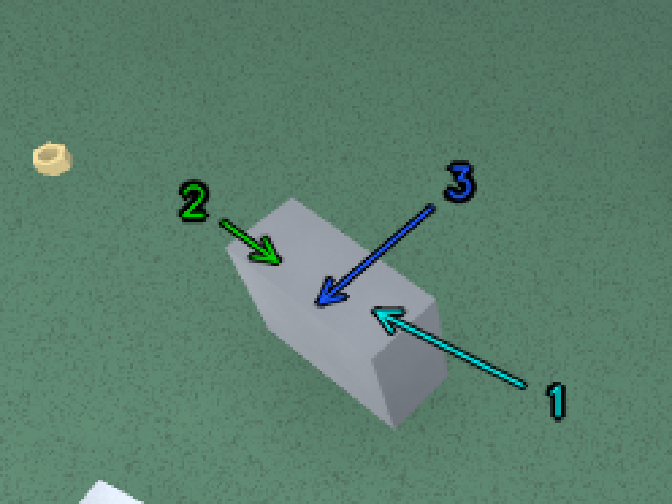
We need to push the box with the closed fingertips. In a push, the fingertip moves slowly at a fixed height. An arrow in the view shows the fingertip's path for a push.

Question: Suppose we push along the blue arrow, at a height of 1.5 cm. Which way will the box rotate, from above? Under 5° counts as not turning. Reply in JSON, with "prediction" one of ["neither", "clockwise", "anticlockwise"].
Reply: {"prediction": "anticlockwise"}
